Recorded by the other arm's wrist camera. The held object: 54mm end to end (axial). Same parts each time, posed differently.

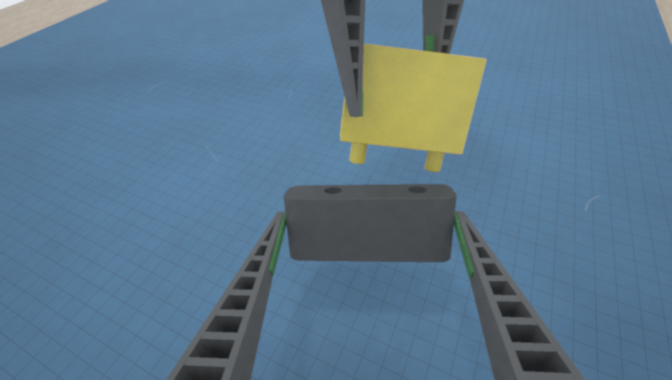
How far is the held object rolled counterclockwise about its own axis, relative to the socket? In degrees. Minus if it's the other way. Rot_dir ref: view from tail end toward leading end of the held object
5.5

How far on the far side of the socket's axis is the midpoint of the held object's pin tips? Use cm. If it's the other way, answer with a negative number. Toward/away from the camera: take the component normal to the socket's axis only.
2.0

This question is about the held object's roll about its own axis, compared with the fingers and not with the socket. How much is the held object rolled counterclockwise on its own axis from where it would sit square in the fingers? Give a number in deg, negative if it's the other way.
-29.7

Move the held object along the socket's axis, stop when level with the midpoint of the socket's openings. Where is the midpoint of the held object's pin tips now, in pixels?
[394, 176]

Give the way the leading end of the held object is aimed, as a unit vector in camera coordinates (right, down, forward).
[-0.11, 0.93, 0.36]

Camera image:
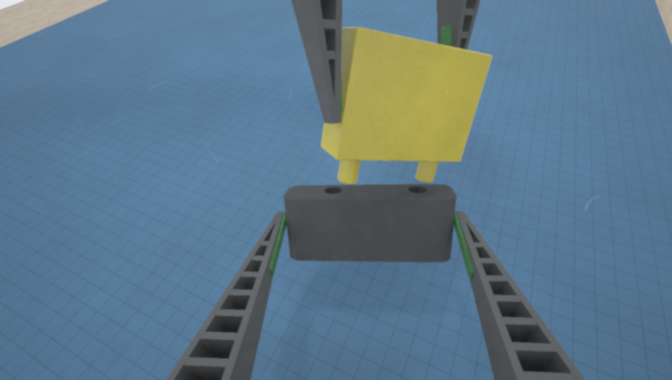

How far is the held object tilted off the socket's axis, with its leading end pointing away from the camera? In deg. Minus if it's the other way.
0.0

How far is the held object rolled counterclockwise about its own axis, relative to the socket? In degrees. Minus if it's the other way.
28.6

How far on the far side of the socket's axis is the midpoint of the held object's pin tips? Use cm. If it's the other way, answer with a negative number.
-0.9

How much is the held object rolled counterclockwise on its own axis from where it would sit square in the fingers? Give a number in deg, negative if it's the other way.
-13.4

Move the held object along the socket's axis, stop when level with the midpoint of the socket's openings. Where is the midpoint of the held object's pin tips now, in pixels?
[387, 197]

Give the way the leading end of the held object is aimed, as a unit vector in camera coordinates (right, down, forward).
[-0.15, 0.92, 0.37]

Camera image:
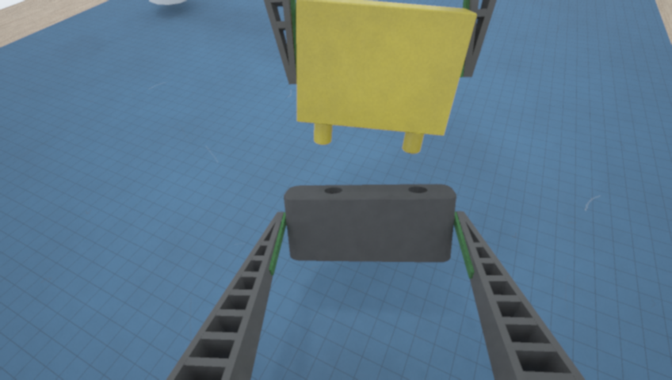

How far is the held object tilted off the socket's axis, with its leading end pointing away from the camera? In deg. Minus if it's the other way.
13.3

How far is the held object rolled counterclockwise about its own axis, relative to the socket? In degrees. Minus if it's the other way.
0.0

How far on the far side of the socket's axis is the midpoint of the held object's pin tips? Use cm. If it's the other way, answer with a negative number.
-0.1

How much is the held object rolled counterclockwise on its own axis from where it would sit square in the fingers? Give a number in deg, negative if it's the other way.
-0.8

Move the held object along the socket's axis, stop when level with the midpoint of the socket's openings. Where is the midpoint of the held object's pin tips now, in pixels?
[367, 190]

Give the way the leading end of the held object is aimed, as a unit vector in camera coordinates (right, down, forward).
[-0.06, 0.82, 0.57]

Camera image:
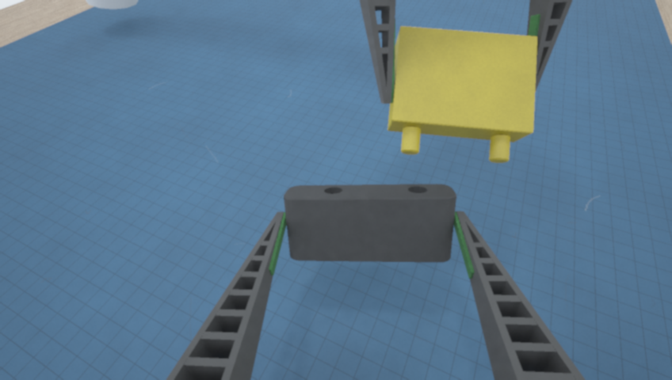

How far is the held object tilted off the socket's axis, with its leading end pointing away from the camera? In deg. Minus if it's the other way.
-27.8

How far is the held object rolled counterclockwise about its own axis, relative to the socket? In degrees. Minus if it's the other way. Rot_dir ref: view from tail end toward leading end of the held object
2.2

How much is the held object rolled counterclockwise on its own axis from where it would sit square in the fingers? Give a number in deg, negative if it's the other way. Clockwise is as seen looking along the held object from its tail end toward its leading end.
-9.2

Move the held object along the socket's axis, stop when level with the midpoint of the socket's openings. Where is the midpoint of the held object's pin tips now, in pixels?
[451, 188]

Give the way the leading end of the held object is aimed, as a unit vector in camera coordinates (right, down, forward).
[-0.10, 0.99, -0.10]

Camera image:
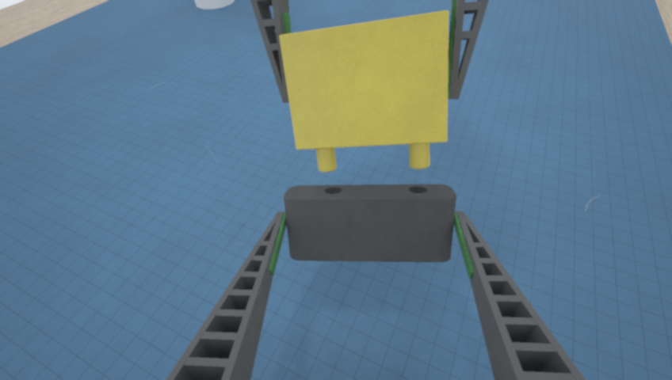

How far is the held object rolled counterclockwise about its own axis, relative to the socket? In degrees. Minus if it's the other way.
-8.2

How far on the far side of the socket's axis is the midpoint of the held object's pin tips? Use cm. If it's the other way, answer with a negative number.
-1.0

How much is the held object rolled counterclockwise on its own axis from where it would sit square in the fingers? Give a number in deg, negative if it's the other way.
0.0

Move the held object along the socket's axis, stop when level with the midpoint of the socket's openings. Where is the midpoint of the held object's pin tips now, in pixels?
[372, 197]

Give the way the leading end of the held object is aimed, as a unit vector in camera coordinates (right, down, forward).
[0.11, 0.93, 0.35]

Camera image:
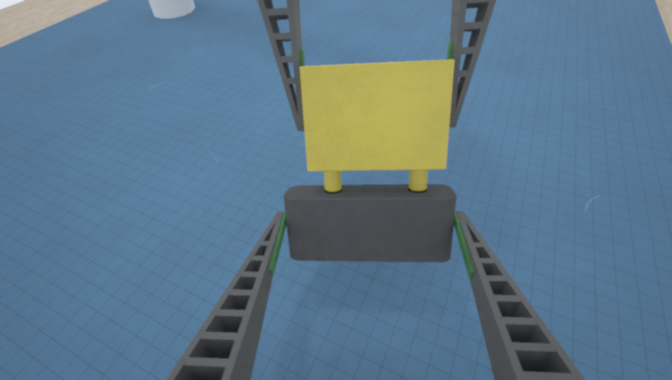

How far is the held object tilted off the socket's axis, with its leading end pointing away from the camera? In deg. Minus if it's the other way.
0.0

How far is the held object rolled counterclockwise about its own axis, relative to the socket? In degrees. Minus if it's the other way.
0.0

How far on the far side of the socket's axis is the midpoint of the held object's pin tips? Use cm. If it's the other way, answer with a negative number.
0.0

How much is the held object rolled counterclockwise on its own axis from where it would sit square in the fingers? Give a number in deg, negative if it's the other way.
0.0

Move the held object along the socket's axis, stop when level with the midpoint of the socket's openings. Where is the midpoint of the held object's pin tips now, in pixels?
[374, 190]

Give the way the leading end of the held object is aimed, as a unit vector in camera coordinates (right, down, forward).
[0.04, 0.93, 0.35]

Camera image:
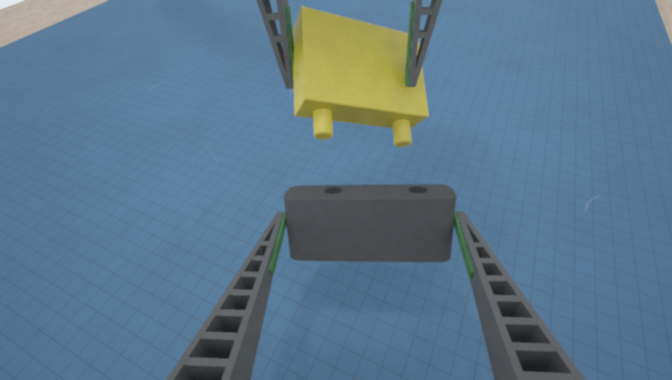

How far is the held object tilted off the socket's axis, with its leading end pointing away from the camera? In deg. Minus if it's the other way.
-33.4

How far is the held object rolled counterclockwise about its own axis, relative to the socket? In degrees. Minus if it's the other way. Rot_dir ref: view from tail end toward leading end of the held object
28.8

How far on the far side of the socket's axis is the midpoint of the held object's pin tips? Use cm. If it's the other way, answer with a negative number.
-0.1

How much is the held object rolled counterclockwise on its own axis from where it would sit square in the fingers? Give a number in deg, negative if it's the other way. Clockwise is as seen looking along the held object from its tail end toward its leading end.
26.8

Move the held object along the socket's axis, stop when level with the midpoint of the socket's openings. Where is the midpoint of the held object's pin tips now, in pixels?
[366, 191]

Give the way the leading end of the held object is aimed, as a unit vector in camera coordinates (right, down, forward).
[0.06, 0.97, -0.22]
